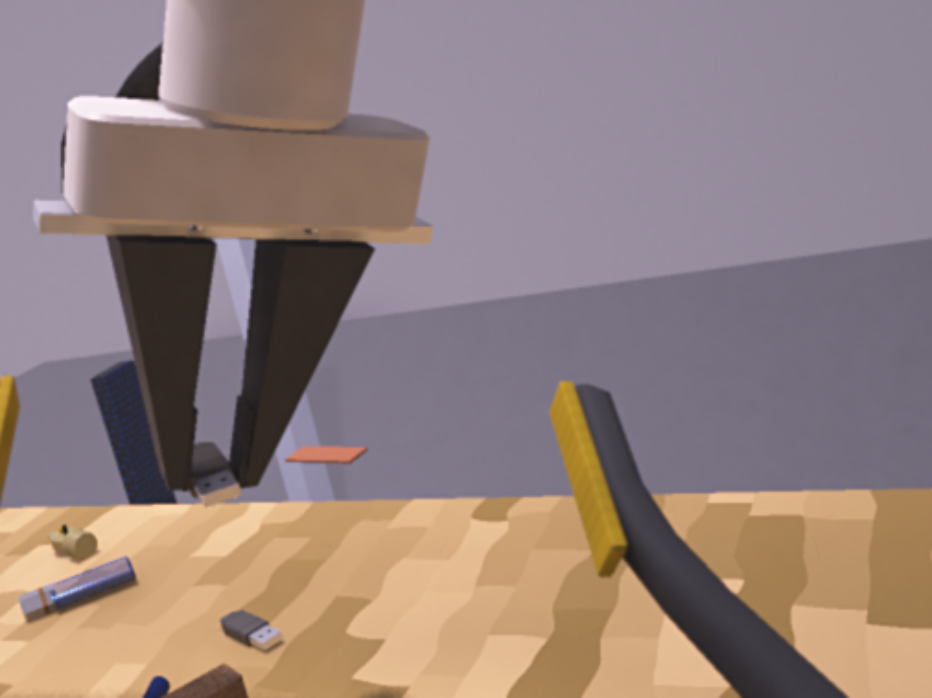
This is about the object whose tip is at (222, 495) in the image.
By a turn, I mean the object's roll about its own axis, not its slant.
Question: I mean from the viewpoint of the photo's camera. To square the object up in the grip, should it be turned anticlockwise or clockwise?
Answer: Clockwise

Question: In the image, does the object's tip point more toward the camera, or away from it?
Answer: Toward

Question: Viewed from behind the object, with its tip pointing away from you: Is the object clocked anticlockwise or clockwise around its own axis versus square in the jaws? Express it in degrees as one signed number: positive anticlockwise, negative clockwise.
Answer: -19

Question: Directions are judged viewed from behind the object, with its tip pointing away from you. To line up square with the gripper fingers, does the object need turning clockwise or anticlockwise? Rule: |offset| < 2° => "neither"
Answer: Anticlockwise

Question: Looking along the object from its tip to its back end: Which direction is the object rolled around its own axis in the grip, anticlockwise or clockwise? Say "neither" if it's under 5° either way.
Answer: Anticlockwise
